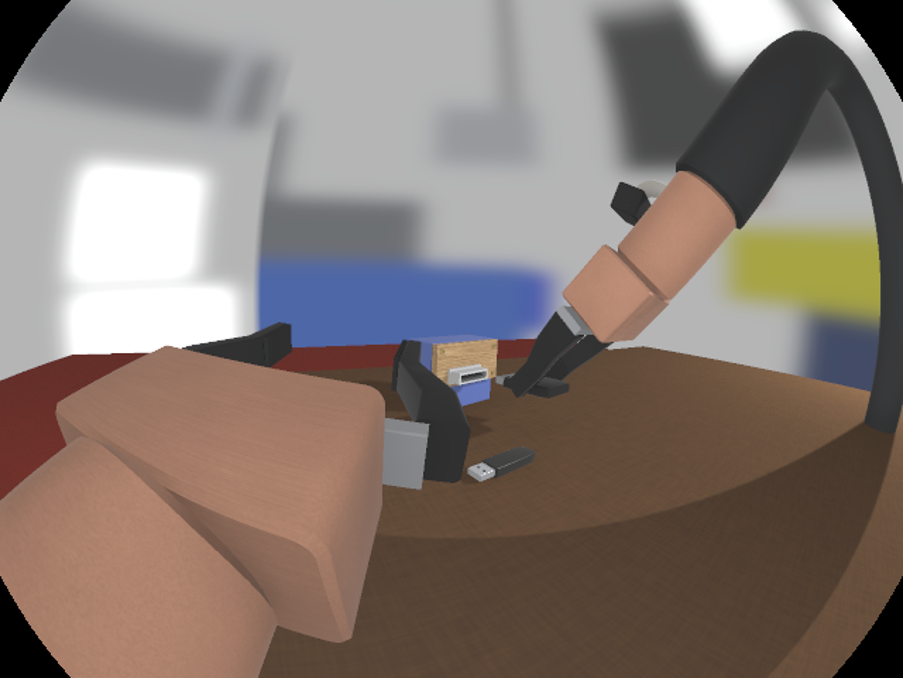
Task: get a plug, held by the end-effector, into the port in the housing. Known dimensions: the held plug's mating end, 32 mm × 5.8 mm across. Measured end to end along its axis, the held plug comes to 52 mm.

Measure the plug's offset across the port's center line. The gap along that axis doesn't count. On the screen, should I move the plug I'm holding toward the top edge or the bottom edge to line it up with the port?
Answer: bottom

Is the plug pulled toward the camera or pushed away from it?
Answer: pushed

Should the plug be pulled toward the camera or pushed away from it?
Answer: pulled

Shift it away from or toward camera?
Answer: Toward
